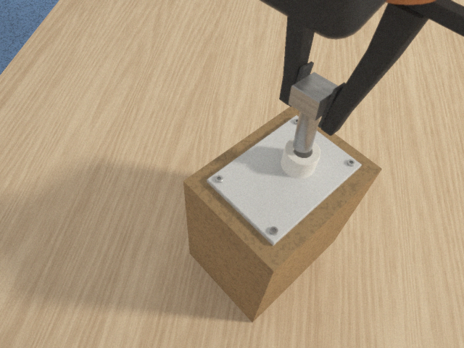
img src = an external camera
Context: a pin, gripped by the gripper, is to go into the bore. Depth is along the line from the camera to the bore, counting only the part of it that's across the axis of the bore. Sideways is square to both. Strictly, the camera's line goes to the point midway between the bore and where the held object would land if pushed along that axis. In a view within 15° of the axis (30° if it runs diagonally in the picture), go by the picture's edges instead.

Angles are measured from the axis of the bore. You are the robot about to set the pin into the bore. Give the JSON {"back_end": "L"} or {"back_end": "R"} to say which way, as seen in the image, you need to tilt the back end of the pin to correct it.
{"back_end": "R"}
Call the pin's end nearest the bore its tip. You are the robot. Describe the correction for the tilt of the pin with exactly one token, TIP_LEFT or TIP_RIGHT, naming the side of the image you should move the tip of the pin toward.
TIP_LEFT
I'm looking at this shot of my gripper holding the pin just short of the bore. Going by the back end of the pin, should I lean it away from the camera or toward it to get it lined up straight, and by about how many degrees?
Toward the camera, 4°
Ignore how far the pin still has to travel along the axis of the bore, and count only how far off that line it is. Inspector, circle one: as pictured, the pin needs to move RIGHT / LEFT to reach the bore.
Right
